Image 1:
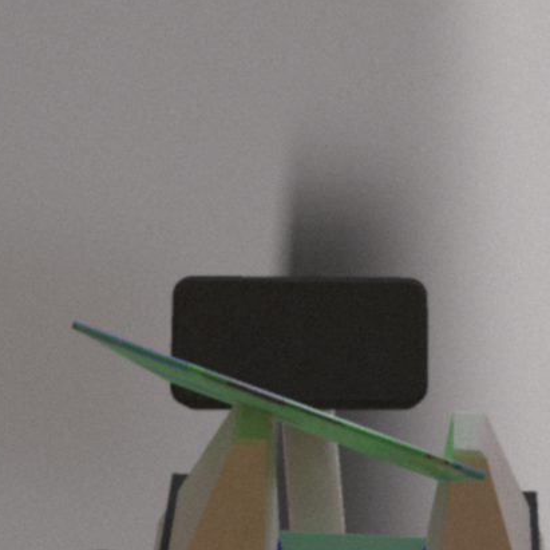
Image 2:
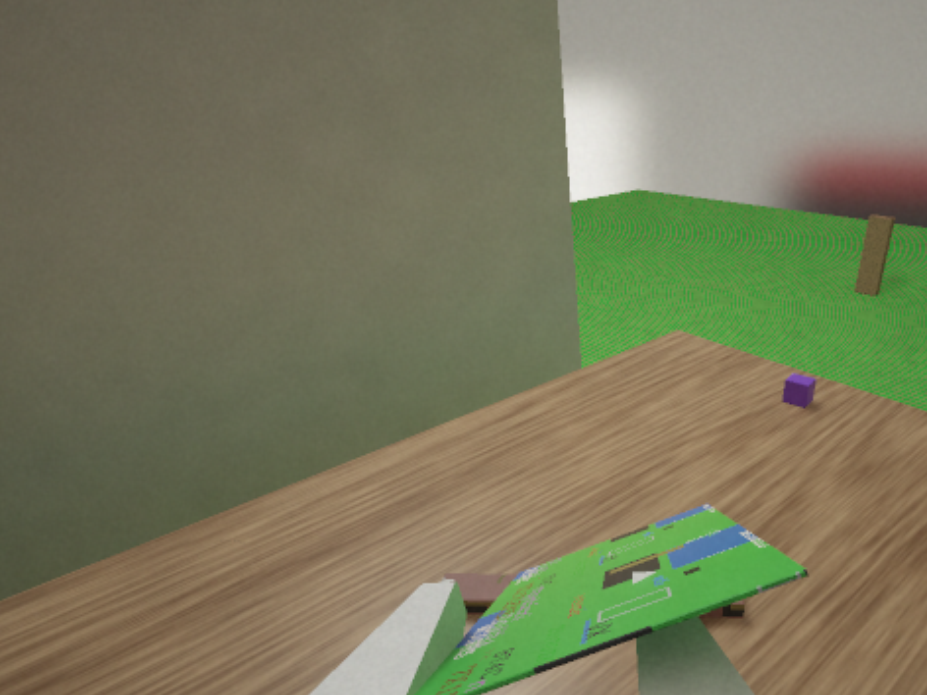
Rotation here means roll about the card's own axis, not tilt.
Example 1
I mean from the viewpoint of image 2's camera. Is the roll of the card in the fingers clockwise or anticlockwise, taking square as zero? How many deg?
17° anticlockwise

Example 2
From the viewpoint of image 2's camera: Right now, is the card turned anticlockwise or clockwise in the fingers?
Anticlockwise
